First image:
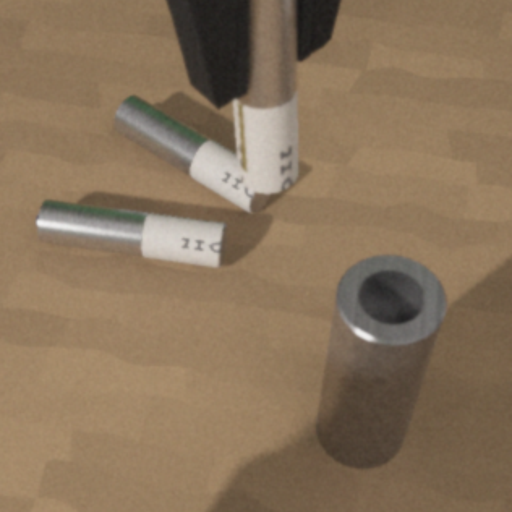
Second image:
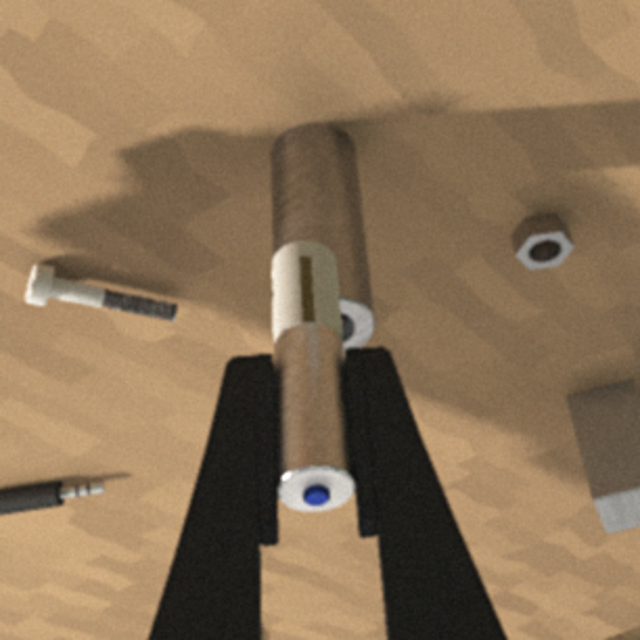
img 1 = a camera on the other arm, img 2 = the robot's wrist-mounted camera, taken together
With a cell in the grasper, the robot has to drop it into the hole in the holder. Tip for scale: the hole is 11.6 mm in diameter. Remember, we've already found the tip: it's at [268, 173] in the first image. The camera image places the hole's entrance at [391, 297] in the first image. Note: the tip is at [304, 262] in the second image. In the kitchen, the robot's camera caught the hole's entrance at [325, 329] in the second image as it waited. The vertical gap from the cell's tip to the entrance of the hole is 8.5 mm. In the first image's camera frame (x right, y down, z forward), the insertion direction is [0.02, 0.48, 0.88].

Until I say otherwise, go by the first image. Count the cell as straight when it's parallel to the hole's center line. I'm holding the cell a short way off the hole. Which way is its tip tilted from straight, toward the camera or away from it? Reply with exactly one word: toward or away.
toward
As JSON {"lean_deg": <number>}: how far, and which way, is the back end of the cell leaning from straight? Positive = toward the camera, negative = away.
{"lean_deg": -4}
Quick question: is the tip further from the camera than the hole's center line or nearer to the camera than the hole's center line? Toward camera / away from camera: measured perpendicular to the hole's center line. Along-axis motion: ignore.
further
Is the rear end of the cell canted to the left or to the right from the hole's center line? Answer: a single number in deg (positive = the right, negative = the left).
-4
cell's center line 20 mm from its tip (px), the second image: [309, 354]
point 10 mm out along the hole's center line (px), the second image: [328, 372]
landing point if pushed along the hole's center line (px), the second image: [302, 225]
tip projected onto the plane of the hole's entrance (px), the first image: [267, 205]
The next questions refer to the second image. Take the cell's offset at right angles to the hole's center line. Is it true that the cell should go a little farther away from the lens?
Yes
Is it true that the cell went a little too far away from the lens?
No
